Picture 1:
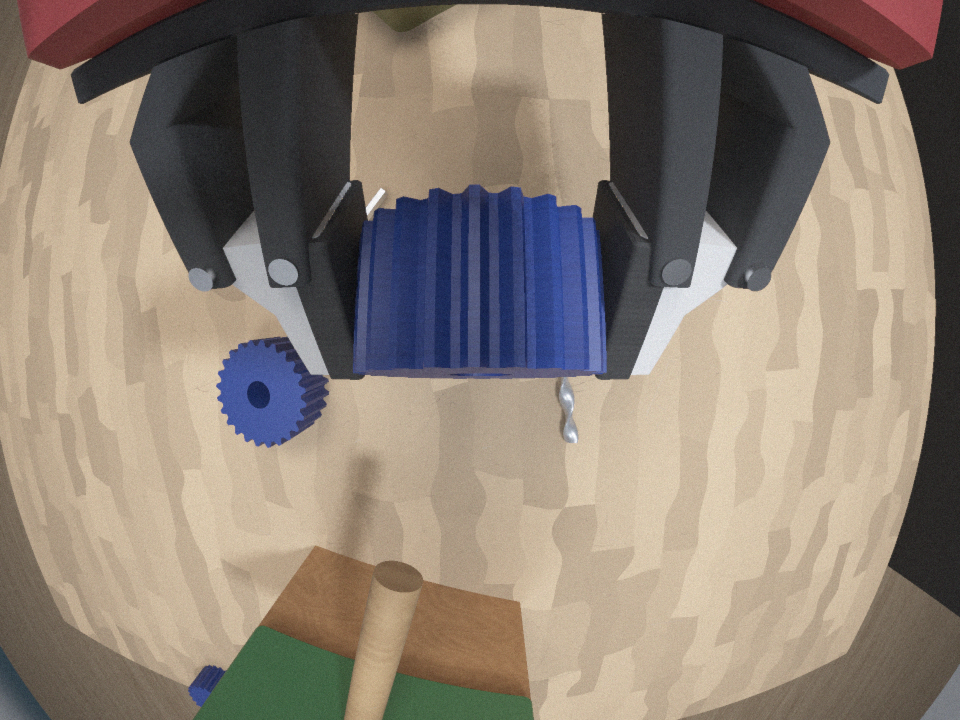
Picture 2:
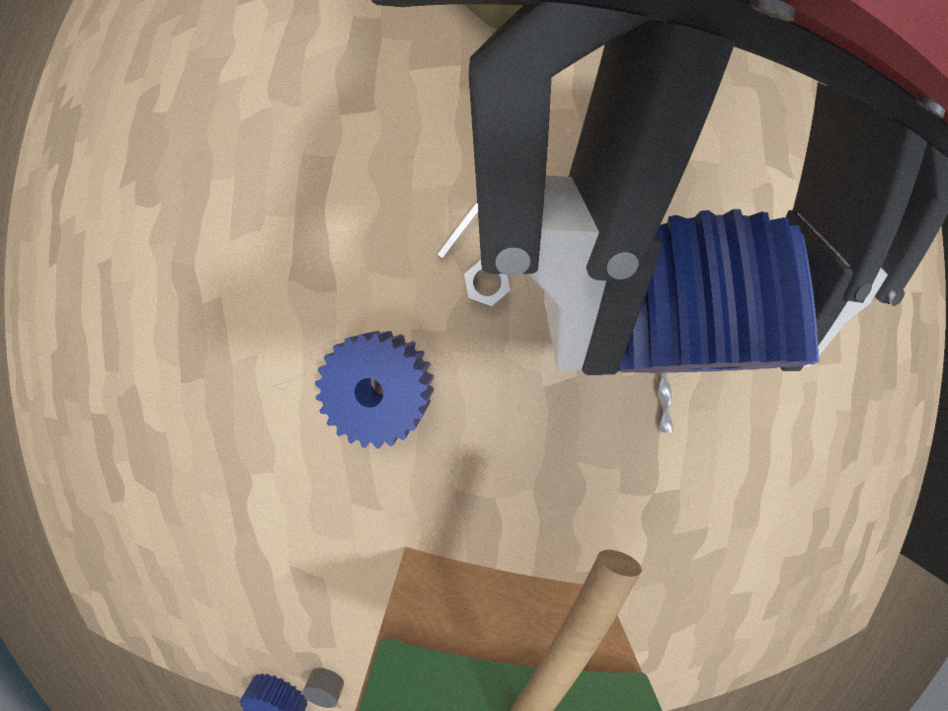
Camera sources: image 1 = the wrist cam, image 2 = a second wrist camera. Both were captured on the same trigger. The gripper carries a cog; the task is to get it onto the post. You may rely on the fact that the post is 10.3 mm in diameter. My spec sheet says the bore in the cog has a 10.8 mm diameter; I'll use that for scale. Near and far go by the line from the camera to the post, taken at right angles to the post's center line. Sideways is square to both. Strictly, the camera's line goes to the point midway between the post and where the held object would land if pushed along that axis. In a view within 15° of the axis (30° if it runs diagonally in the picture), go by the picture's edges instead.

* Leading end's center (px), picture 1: (479, 374)
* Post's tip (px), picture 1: (398, 576)
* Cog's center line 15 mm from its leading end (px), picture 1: (479, 288)
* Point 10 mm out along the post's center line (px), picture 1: (408, 537)
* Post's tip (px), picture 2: (620, 562)
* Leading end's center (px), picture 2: (715, 368)
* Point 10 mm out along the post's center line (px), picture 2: (638, 523)
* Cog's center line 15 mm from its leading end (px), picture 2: (711, 292)
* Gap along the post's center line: 44 mm
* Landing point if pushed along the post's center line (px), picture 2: (637, 564)
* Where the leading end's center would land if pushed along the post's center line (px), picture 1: (419, 581)
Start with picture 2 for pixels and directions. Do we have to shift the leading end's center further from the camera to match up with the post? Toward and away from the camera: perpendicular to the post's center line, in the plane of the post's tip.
No
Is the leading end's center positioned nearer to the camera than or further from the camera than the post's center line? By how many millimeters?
Further, 3 mm
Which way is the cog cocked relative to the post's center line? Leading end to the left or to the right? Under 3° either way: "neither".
Right
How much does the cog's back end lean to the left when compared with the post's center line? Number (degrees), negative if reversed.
19
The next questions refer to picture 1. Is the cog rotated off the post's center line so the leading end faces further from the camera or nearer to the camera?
Nearer
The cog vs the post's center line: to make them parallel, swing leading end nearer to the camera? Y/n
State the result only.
No
